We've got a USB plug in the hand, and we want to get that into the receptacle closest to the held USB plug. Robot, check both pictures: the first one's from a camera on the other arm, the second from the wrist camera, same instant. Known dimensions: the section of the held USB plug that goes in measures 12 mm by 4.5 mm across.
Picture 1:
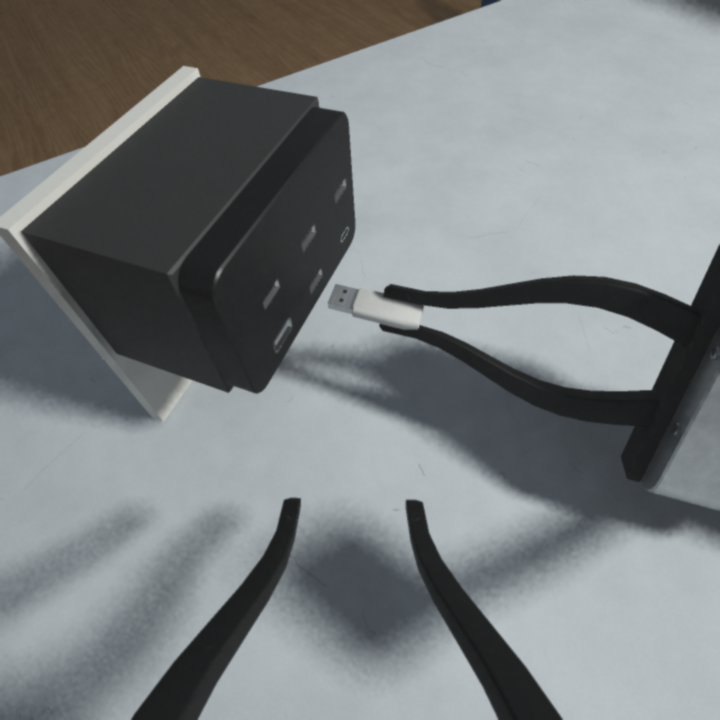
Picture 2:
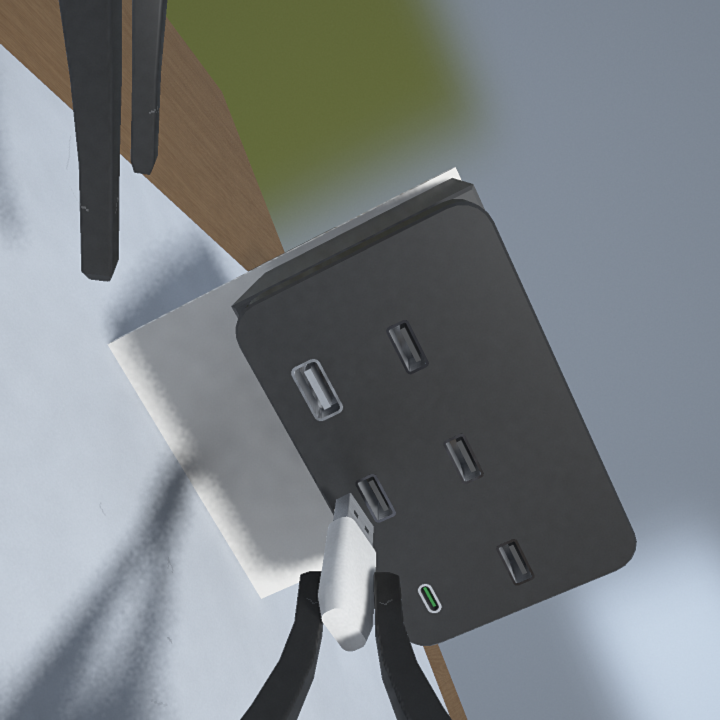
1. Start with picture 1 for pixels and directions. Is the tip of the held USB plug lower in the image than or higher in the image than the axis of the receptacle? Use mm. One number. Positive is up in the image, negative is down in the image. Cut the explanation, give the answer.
-5

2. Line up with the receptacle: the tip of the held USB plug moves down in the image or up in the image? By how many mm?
5 mm up

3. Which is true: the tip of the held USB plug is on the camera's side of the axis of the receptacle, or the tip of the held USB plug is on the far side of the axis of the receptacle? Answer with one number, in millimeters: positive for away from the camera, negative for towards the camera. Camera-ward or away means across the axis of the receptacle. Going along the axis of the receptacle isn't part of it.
2

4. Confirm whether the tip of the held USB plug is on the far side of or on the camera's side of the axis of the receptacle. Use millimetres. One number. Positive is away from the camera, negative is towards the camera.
2

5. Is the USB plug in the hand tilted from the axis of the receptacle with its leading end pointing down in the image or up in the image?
down

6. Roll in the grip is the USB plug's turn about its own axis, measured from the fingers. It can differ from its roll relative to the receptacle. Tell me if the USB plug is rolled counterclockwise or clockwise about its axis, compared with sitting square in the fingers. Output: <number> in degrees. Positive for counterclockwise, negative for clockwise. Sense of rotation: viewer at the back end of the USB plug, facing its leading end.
32

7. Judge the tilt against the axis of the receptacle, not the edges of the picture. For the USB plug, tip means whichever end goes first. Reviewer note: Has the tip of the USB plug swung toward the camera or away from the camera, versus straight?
The tip has swung 6° toward the camera.

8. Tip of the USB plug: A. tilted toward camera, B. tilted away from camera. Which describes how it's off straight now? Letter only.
A
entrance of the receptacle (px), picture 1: (316, 281)
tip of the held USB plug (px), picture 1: (331, 296)
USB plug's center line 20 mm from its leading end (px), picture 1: (372, 305)
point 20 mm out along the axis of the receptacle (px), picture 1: (355, 291)
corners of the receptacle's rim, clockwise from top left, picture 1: (321, 268), (322, 275), (311, 293), (309, 286)
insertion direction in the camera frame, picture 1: [-0.93, -0.28, 0.25]
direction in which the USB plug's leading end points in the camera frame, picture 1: [-0.96, -0.25, 0.15]
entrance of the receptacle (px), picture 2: (375, 498)
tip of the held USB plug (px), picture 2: (354, 513)
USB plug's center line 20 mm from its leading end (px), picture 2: (350, 560)
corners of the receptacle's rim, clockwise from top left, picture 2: (357, 483), (373, 475), (393, 513), (377, 520)
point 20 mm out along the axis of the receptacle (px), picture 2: (374, 534)
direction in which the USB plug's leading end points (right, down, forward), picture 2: [0.05, -0.37, 0.93]
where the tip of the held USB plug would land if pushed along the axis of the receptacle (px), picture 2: (356, 498)
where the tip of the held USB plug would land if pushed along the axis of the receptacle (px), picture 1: (315, 291)
